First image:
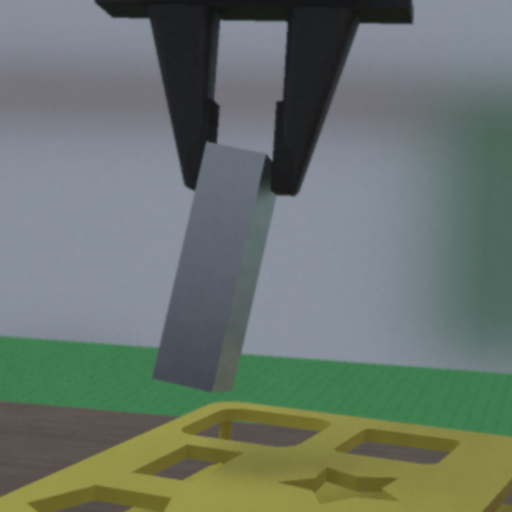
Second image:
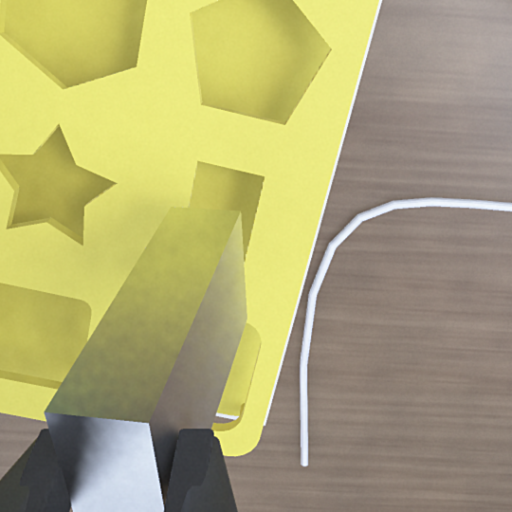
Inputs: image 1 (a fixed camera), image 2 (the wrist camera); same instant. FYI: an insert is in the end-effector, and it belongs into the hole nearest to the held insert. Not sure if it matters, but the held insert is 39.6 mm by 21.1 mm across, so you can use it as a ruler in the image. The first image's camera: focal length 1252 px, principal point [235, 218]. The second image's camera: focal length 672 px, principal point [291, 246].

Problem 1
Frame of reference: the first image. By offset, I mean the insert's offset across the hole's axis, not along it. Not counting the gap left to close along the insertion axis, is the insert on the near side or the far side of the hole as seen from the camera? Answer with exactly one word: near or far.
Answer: far
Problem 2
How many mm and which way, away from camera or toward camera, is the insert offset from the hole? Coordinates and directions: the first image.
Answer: 3 mm away from the camera.
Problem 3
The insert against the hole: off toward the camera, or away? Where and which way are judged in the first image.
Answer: away
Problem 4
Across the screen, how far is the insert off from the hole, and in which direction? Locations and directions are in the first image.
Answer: 1 mm to the right
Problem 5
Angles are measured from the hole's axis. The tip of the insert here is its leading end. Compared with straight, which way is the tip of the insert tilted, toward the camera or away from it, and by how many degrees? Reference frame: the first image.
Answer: Toward the camera, 9.2°
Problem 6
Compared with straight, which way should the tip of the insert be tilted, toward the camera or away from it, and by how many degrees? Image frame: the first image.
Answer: Away from the camera, 9.2°
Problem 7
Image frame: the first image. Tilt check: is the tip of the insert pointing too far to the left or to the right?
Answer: left
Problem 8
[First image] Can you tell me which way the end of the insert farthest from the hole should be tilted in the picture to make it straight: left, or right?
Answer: Left
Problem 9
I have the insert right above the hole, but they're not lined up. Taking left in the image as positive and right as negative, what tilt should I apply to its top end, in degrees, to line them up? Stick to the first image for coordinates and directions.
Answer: 11.7°
